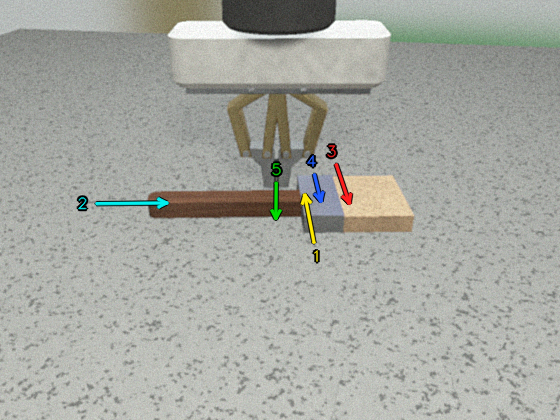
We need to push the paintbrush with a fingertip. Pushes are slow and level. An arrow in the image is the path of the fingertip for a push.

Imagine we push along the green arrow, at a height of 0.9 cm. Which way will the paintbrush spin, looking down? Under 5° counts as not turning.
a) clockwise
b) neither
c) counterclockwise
c

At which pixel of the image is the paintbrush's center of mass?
(307, 202)

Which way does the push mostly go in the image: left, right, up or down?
down
